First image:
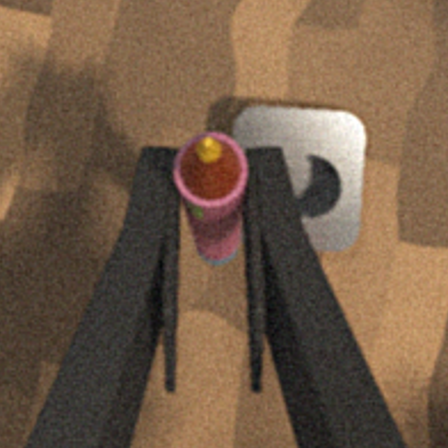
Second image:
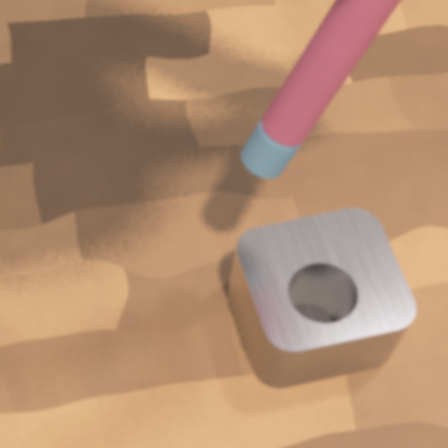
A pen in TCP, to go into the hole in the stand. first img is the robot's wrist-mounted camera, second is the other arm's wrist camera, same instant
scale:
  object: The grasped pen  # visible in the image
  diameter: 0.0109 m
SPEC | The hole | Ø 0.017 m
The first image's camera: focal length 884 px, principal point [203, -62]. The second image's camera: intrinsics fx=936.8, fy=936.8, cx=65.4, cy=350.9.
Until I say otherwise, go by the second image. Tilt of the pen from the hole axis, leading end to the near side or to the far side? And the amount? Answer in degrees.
13 degrees to the near side
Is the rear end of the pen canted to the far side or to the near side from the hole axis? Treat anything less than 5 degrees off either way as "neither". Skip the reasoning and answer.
far side
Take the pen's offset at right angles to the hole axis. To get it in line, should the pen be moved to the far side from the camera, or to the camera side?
To the camera side, 16 mm.
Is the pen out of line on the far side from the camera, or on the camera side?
On the far side from the camera, 16 mm.
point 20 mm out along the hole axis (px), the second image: [340, 248]
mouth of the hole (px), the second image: [322, 292]
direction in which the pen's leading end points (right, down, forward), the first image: [0.02, 0.42, 0.91]
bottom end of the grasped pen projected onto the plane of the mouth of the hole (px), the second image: [248, 217]
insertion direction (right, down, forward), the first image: [0.01, 0.08, 1.00]
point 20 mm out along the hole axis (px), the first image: [320, 201]
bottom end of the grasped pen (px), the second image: [260, 163]
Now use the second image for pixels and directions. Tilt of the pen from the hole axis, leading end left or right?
left
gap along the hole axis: 22 mm
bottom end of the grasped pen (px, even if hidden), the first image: [216, 242]
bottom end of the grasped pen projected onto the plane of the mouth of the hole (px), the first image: [215, 221]
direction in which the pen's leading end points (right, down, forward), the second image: [-0.28, 0.52, 0.81]
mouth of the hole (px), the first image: [311, 186]
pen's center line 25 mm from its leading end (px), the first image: [215, 229]
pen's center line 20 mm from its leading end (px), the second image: [301, 101]
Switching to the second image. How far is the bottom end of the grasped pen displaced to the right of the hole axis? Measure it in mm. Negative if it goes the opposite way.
-23
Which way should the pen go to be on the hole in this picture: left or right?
right
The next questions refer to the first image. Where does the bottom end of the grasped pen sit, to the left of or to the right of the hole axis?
left
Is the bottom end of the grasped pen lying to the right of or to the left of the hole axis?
left
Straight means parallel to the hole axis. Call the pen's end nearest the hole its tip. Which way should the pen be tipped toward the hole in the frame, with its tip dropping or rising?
rising
